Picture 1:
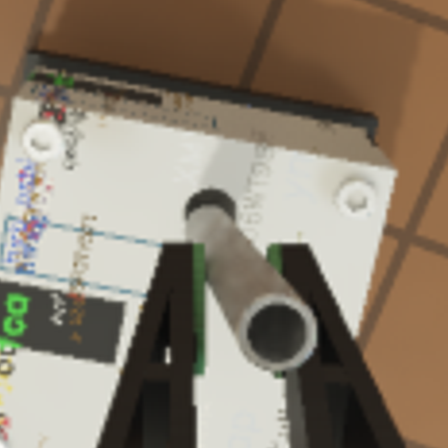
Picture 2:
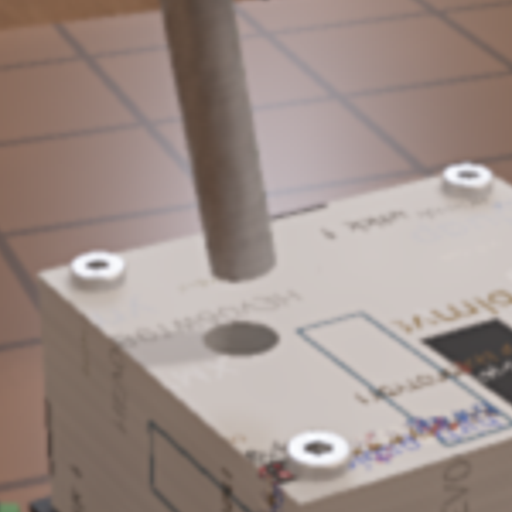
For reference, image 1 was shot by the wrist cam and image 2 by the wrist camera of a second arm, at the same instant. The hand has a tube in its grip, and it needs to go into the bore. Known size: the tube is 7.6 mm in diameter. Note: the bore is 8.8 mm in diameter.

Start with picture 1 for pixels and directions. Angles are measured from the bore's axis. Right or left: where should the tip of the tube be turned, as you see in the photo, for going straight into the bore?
right

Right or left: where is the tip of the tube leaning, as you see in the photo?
left

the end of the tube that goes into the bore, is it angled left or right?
left

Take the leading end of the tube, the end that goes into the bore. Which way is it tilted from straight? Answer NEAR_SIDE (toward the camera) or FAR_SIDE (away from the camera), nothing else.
FAR_SIDE

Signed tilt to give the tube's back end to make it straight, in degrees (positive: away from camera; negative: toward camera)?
+8°

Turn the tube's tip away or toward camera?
toward
